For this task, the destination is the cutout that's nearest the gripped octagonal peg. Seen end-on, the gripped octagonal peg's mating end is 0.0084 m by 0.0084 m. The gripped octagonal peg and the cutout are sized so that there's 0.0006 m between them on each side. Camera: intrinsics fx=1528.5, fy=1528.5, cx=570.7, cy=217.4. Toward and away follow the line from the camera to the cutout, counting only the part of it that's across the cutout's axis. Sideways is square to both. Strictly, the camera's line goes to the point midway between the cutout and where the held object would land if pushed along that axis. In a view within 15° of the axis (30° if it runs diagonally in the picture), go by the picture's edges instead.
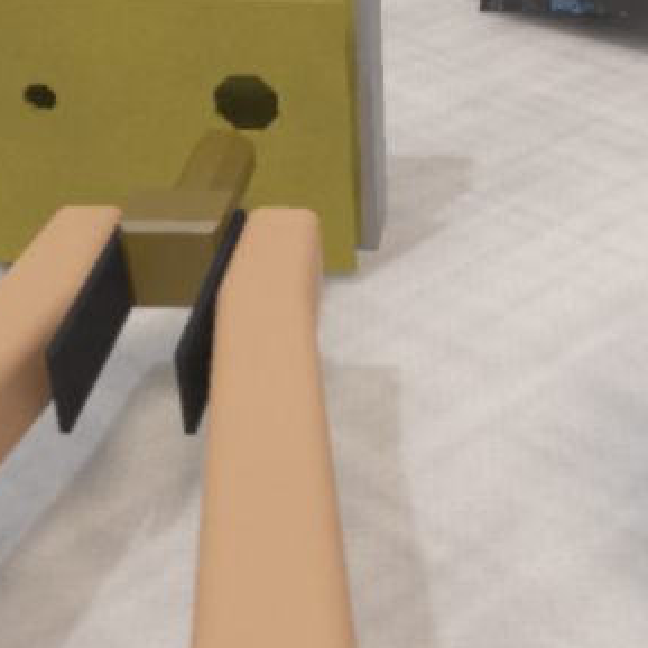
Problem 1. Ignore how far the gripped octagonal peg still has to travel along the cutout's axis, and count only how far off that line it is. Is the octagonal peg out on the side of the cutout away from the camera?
Yes

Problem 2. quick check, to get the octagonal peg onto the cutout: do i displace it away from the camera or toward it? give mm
toward the camera, 2.5 mm

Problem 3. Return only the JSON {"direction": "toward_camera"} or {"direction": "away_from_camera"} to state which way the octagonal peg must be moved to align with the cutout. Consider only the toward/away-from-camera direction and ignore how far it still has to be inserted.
{"direction": "toward_camera"}
